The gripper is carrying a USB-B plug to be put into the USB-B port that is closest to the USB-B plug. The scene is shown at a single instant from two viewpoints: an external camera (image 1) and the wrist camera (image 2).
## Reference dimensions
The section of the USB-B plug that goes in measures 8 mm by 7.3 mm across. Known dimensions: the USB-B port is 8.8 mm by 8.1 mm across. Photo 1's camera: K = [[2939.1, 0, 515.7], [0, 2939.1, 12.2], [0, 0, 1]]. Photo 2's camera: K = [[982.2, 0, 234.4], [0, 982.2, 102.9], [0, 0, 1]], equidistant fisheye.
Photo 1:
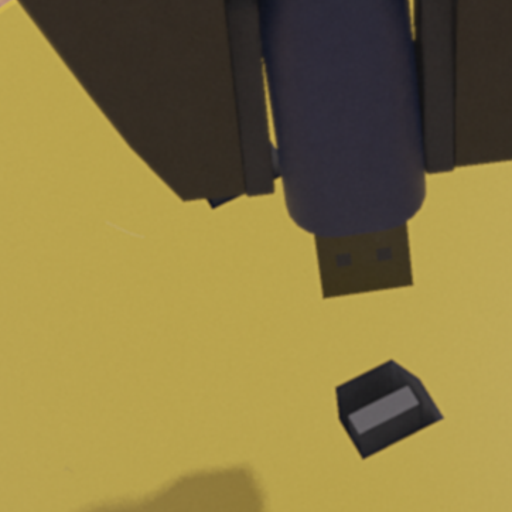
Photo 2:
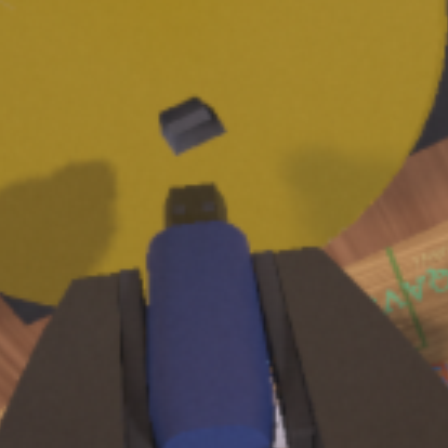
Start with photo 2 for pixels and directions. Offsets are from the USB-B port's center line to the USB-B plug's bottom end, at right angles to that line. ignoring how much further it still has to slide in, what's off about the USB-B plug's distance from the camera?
it's too close
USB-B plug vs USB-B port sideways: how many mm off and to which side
1 mm, left
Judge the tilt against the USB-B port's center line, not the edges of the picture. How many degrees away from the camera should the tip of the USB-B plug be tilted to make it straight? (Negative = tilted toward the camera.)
-5°
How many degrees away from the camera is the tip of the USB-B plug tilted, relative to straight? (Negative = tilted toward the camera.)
5°
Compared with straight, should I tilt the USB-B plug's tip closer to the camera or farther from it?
Closer to the camera.
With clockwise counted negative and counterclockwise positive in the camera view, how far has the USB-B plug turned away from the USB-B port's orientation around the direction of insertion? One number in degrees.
-21°
